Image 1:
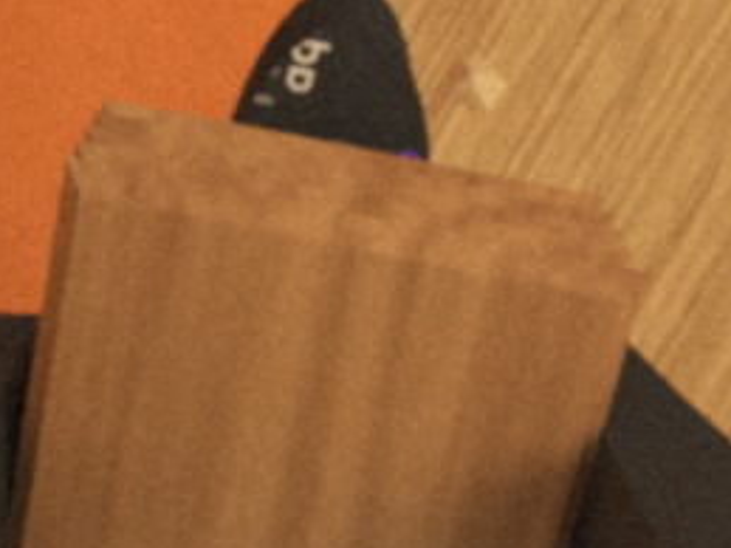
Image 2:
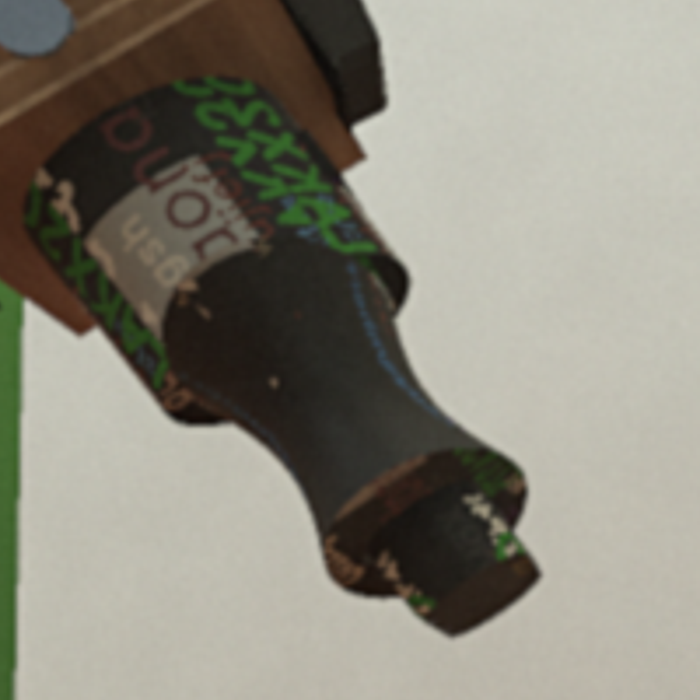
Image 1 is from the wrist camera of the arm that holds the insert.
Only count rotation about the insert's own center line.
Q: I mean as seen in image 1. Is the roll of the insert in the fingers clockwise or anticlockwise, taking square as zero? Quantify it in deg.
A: 10° clockwise
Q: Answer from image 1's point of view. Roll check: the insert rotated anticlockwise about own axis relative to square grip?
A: no
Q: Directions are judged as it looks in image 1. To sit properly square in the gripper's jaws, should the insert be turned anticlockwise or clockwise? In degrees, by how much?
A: 10° anticlockwise
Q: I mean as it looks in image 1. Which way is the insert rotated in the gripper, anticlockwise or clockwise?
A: clockwise
